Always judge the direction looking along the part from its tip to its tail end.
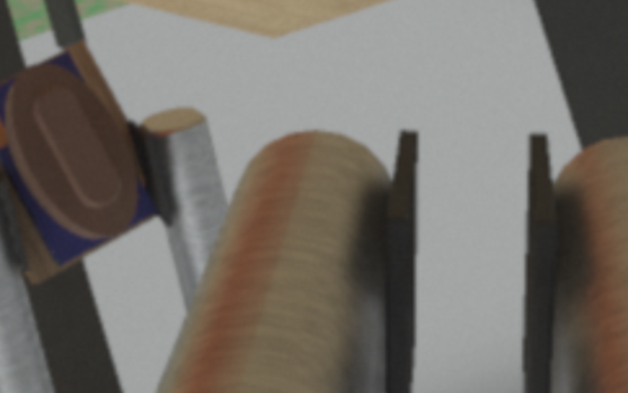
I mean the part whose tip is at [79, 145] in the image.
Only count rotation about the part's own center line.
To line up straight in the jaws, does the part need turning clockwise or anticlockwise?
Clockwise
